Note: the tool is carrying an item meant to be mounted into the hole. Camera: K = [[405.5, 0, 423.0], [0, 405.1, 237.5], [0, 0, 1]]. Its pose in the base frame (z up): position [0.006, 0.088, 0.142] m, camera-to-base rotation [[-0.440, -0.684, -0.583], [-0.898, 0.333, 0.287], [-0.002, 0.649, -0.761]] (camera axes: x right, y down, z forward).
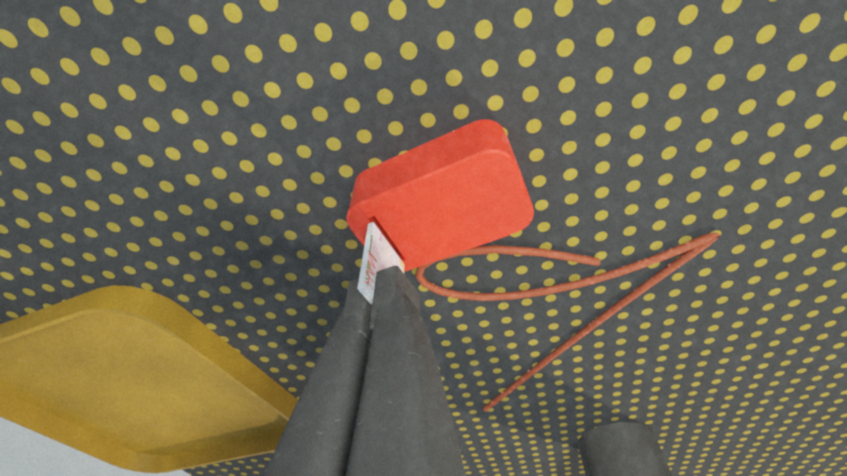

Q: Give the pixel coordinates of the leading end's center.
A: (387, 245)
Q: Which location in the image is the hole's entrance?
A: (387, 239)
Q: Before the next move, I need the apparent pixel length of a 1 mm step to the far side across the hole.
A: 2.0
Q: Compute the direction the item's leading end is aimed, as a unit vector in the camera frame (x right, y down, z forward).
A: [0.00, -0.65, 0.76]
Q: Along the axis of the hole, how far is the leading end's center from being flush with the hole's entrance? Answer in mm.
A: 3 mm
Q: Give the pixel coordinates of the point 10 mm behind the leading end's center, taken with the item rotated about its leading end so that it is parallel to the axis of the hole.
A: (385, 263)
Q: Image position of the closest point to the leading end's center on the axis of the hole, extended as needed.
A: (387, 244)
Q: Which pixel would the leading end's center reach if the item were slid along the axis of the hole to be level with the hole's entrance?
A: (387, 240)
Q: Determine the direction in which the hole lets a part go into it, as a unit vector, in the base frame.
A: [0.00, 0.00, -1.00]
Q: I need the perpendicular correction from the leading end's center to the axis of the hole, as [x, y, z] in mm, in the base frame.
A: [0.0, 0.0, 0.0]
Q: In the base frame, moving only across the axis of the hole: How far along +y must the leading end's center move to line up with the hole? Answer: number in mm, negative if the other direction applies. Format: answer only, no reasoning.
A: 0
